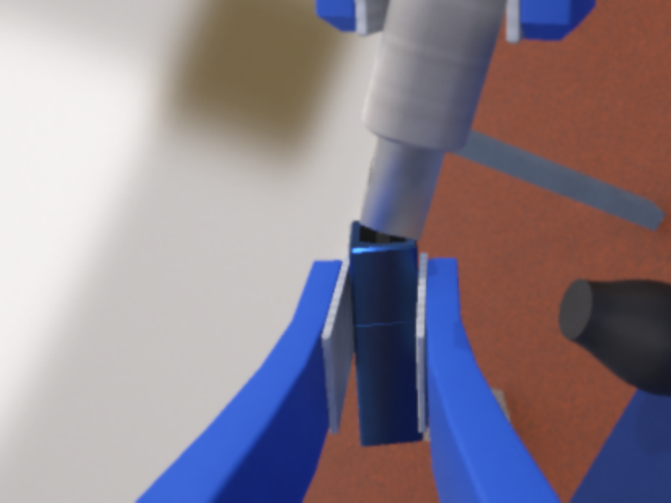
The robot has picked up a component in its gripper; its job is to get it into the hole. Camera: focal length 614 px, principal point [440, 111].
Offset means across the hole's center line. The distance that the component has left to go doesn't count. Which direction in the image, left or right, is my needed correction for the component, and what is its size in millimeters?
Left, 1.0 mm

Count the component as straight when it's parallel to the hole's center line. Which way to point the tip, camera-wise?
Toward the camera.

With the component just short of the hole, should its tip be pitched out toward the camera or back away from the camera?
Out toward the camera

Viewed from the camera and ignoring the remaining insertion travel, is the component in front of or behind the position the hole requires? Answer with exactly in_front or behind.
in_front

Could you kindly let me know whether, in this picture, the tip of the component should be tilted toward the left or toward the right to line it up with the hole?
The tip should be tilted toward the right.

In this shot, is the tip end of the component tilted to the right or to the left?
It's tilted to the left.
